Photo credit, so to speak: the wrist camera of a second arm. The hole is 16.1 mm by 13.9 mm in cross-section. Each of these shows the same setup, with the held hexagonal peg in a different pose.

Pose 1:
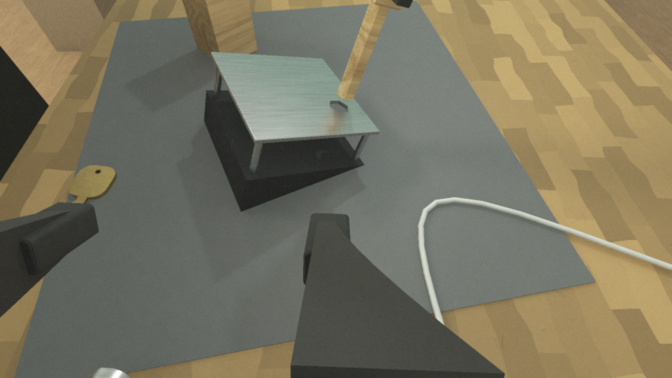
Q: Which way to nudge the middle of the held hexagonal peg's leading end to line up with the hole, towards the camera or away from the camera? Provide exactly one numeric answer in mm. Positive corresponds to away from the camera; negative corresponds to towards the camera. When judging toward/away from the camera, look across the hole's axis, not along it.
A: -5
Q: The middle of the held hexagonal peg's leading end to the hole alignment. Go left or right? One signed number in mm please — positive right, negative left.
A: -1
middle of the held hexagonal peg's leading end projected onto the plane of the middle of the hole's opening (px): x=341, y=104

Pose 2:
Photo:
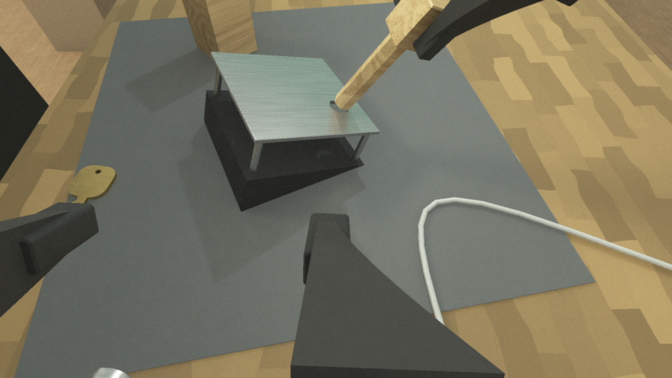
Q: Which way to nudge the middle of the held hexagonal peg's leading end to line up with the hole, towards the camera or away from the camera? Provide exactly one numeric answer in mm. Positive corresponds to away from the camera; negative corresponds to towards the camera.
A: -1
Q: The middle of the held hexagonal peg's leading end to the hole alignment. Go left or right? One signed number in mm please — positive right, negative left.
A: -1
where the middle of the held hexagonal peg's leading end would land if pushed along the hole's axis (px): x=340, y=106

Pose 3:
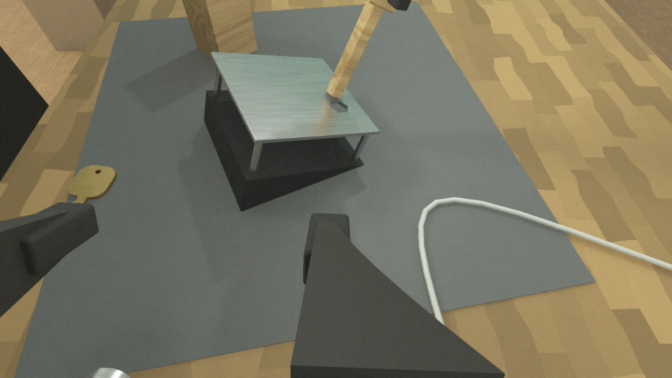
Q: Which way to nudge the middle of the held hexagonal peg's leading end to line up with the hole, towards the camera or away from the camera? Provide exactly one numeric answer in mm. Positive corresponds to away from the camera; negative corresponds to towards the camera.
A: -12
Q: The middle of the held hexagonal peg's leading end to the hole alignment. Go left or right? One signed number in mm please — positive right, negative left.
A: 7
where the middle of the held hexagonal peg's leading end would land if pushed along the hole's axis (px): x=333, y=95

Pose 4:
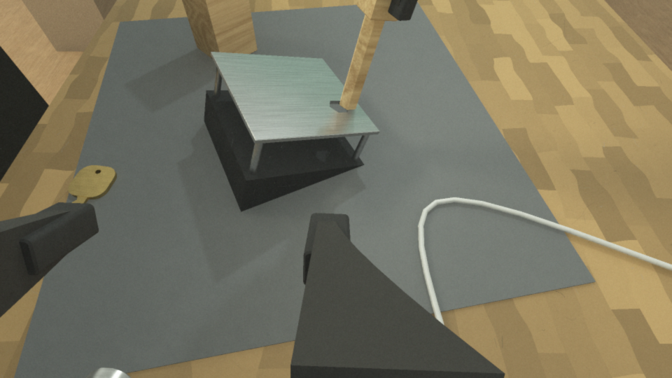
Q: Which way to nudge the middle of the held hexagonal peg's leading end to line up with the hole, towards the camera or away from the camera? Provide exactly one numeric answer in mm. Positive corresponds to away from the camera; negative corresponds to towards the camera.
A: -4
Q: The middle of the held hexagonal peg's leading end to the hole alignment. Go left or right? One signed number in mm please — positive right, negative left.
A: -6
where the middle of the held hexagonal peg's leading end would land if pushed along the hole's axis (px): x=347, y=106

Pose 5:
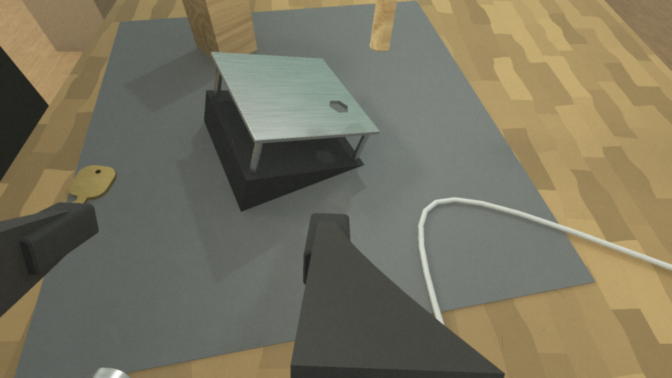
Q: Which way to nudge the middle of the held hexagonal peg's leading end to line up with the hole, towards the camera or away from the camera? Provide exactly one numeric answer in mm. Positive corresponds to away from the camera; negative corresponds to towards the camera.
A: -10
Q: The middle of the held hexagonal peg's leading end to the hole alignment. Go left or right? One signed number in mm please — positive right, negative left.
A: -11
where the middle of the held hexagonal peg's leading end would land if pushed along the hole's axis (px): x=354, y=105

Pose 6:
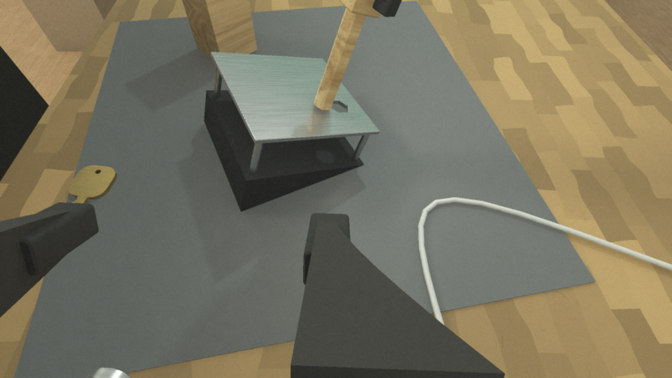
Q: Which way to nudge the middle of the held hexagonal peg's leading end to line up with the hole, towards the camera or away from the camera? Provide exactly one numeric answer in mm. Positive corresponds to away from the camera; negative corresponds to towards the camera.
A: 10
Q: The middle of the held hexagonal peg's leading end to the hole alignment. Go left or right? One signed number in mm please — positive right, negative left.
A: 11
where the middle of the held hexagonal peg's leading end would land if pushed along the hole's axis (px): x=321, y=107
